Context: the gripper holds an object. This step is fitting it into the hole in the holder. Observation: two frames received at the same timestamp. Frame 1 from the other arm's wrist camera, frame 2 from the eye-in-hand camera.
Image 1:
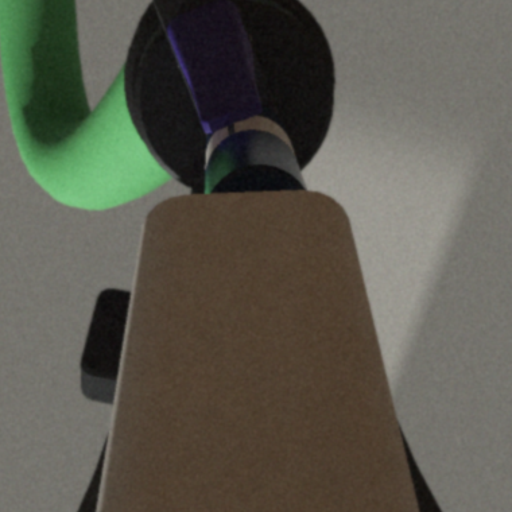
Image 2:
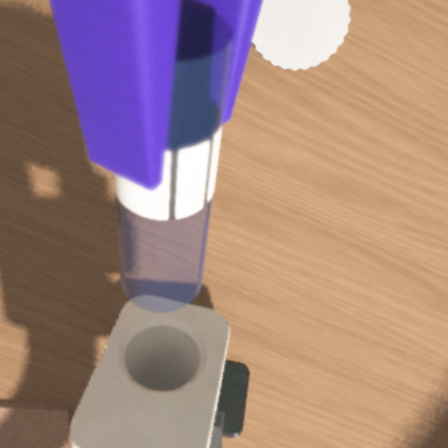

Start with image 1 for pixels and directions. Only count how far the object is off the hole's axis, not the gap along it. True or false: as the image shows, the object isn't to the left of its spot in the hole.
True
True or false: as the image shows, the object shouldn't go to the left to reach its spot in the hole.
False
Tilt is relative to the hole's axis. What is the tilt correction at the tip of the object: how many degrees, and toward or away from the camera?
11° away from the camera
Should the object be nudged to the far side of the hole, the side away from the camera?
Yes
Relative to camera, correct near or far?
Far
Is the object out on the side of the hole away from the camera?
No
